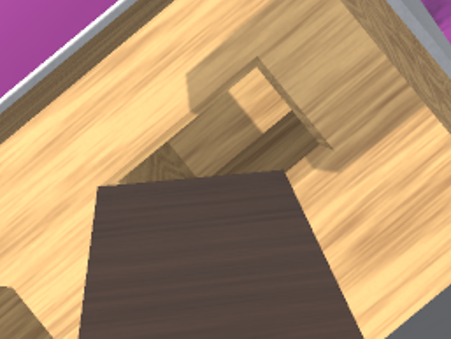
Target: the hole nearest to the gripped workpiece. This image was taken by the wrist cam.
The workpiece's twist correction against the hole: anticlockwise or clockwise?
The twist correction is anticlockwise.
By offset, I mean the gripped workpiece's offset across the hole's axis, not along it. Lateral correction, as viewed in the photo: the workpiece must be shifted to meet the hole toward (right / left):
Right
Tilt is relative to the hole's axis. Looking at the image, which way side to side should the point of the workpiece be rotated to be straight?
Right
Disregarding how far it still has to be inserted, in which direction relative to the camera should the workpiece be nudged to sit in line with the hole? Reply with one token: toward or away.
toward
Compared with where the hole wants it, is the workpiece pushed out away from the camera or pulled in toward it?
Pushed out
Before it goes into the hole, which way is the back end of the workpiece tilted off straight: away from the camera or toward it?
The back end is tilted 12.3° toward the camera.
